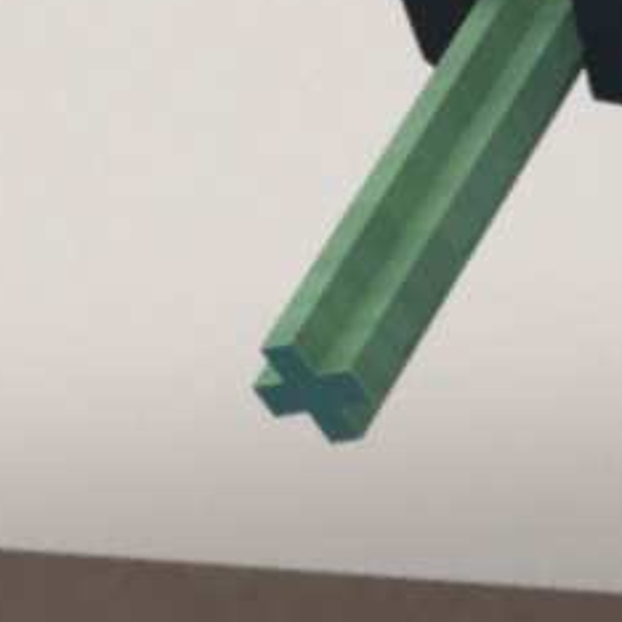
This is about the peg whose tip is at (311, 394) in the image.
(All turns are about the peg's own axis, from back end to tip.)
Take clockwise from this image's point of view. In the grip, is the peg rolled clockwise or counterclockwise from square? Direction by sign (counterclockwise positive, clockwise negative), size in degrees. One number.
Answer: 24.8
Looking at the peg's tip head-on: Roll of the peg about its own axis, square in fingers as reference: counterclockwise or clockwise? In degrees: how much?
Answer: 24.8° counterclockwise
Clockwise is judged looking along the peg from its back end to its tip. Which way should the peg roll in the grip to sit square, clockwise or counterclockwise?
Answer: counterclockwise
